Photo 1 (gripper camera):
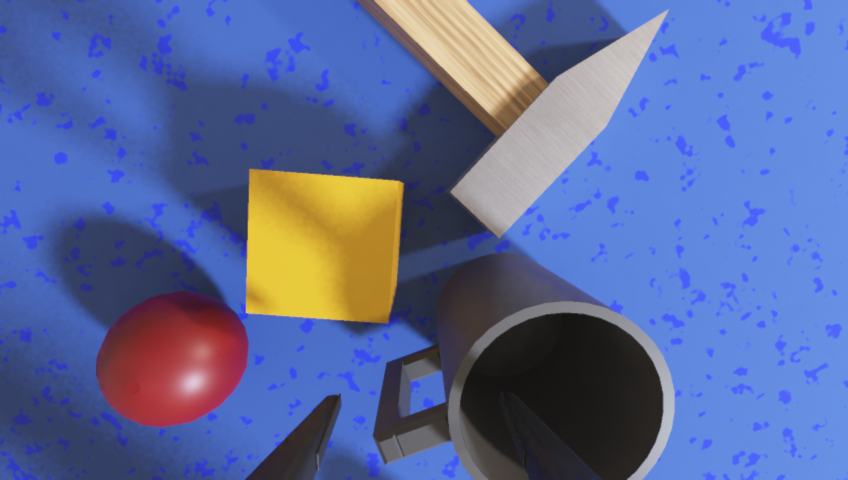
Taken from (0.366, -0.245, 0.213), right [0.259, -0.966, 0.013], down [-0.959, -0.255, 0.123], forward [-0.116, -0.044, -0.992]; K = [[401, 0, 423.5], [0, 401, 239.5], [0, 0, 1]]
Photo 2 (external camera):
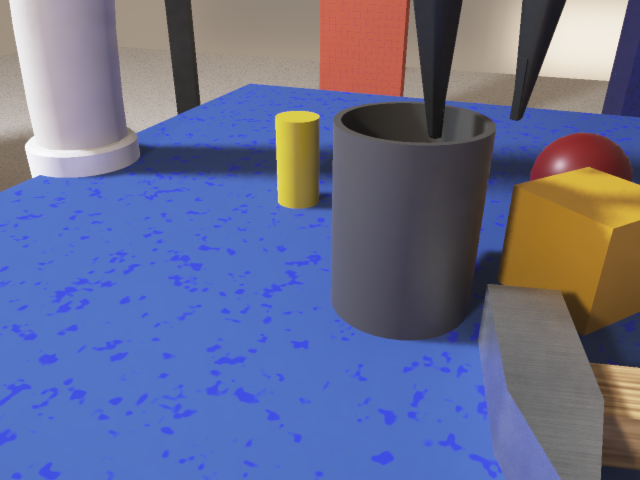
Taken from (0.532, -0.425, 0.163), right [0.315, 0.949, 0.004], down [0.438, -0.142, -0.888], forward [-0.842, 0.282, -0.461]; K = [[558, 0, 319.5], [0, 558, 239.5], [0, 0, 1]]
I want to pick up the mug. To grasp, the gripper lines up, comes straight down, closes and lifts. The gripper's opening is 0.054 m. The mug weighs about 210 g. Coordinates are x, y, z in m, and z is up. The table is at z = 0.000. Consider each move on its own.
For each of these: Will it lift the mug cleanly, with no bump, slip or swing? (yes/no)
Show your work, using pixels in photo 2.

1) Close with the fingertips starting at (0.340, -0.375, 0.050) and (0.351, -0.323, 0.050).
Open fingertips: (285, 261) and (414, 255)
Their height above the table: 0.050 m
Way in: a finger hits the mug at (433, 145).
Answer: no

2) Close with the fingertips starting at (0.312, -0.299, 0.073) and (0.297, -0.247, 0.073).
Open fingertips: (424, 166) and (502, 146)
Their height above the table: 0.073 m
Way in: clear.
The fingers overlap it by 0.022 m from their tips.
Width at the pads: 0.003 m
Once gripped, the pads press on it about 5° from head-on.
Weight: about 210 g
Center of mass: (410, 222), 0.028 m horizontally from the middle of where it's gripped
The pads can hold that.
Answer: yes
